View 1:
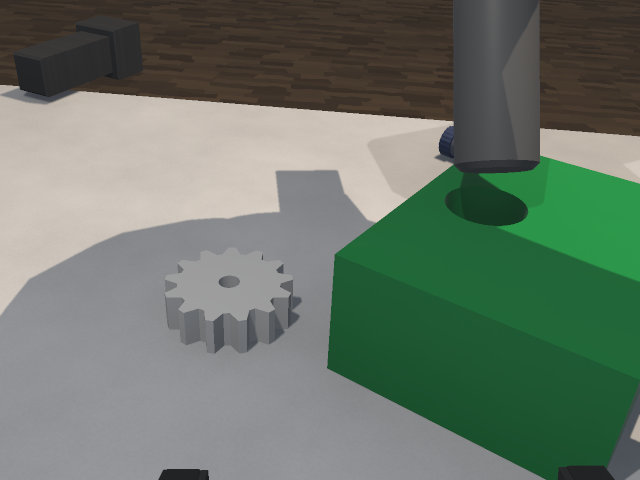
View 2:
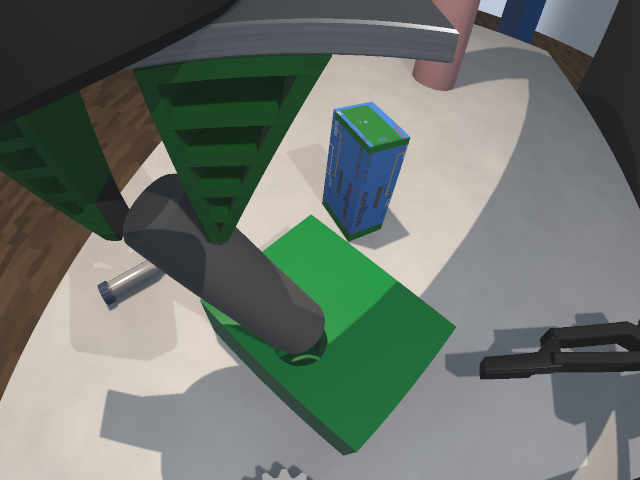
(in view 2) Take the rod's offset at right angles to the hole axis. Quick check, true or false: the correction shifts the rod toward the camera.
True

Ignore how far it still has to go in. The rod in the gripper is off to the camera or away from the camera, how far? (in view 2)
Away from the camera, 1.2 mm.

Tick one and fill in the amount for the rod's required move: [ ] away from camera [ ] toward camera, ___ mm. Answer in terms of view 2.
Toward camera, 1.2 mm

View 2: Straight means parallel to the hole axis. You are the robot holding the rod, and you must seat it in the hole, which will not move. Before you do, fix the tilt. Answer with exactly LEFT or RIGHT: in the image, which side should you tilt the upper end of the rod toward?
RIGHT

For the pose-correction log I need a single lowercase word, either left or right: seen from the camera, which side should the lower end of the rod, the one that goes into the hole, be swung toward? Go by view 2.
left
